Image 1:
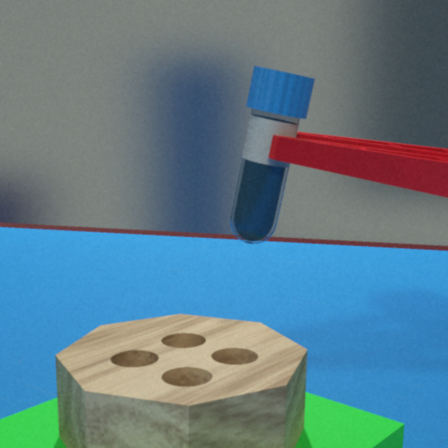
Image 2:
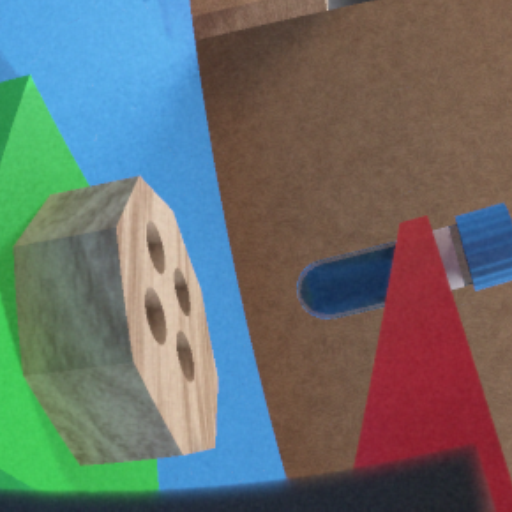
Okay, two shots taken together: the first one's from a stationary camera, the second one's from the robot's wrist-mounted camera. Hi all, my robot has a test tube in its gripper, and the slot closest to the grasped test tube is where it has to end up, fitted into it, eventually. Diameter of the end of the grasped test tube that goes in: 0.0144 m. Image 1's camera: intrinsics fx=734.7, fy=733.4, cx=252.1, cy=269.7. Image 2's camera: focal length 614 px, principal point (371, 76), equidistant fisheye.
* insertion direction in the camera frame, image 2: [-0.97, 0.22, -0.12]
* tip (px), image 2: (298, 295)

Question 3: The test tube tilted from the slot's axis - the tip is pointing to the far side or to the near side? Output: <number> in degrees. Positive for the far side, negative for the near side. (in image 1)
1

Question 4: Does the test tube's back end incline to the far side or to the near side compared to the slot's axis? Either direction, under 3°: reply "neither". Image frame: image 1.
neither
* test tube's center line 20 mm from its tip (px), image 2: (380, 276)
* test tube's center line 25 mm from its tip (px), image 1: (265, 162)
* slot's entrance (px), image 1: (234, 356)
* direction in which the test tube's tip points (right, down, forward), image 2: [-0.96, 0.27, 0.05]
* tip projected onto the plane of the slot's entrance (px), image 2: (153, 324)

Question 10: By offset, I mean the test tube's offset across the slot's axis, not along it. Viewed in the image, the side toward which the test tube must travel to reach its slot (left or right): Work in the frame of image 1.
Left

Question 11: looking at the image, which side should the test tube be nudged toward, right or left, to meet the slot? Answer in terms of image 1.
left
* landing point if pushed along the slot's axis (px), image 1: (246, 354)

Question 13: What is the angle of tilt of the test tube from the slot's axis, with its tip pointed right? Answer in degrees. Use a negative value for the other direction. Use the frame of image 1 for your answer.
-10

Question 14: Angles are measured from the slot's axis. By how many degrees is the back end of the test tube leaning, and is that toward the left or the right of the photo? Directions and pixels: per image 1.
10°, toward the right.
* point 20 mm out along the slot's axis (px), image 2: (232, 301)

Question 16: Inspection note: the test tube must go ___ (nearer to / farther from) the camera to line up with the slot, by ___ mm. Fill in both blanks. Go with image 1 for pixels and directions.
Nearer to, 1.7 mm

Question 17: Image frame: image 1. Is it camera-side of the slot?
No.
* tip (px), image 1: (248, 242)
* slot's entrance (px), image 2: (155, 316)
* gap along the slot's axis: 36.6 mm

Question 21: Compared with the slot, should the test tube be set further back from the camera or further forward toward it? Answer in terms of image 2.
Further back

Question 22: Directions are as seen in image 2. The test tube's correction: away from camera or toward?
Away from the camera.

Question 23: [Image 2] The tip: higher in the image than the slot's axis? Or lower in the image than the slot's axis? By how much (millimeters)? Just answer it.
1.9 mm lower

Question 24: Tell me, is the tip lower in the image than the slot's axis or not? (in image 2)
yes

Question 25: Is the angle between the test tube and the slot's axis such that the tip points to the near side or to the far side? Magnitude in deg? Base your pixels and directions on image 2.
10° to the far side
